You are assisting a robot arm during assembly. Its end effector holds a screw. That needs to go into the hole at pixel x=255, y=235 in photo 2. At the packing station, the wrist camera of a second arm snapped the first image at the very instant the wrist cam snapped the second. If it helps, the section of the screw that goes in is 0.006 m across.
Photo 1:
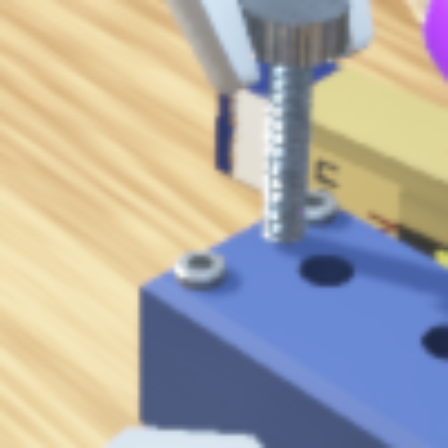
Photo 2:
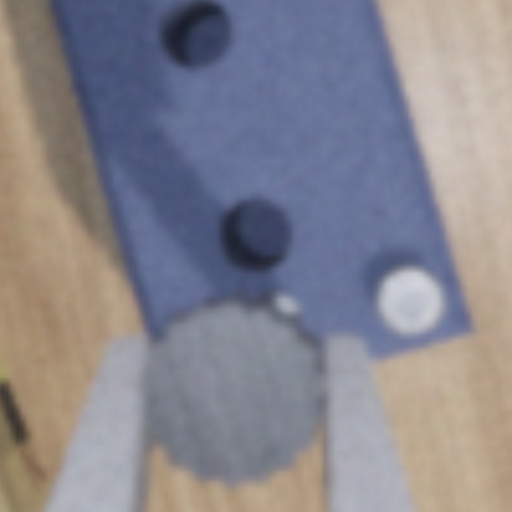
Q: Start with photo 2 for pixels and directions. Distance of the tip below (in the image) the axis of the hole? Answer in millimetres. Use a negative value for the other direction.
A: 8.5

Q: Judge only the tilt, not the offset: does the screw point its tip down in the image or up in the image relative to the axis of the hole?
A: Up

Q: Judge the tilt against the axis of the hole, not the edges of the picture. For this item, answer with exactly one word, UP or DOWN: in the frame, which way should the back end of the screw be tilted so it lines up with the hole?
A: UP

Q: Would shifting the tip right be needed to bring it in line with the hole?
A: No

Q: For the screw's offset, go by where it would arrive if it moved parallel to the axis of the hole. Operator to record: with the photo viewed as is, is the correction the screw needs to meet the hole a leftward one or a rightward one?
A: Leftward
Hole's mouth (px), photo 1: (326, 270)
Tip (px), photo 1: (284, 233)
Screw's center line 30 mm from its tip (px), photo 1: (292, 31)
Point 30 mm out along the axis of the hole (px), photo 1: (340, 71)
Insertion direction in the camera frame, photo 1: [-0.06, 0.90, 0.43]
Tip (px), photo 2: (271, 321)
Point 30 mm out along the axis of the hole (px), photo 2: (223, 259)
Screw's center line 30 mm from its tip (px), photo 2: (237, 385)
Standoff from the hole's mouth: 1.2 mm
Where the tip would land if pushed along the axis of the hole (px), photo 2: (272, 319)
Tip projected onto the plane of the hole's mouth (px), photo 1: (283, 240)
